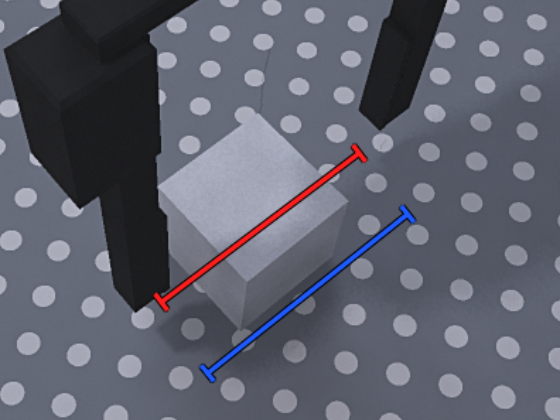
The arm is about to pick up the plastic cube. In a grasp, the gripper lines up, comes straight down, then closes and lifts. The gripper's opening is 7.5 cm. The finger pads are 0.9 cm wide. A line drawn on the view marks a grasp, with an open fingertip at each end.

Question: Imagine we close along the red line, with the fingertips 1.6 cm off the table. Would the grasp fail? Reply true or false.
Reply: false
